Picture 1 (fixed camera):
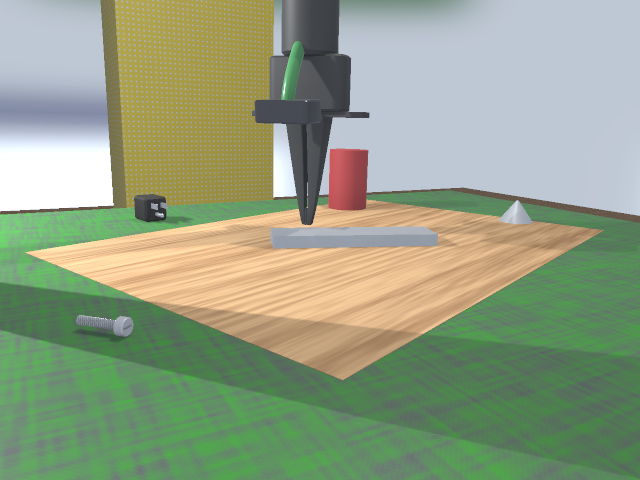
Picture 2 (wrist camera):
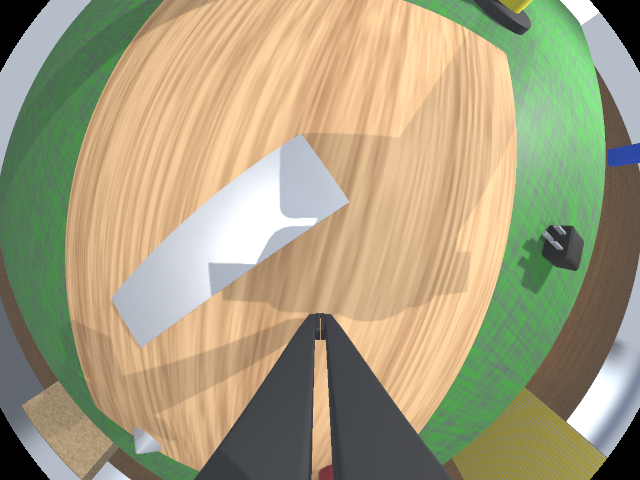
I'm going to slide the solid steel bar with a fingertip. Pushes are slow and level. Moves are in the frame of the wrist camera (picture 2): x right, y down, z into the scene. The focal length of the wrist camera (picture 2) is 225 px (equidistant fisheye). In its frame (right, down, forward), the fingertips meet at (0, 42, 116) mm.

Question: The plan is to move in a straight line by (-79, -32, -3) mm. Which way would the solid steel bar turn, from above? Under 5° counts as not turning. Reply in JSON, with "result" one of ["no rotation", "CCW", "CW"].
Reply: {"result": "no rotation"}
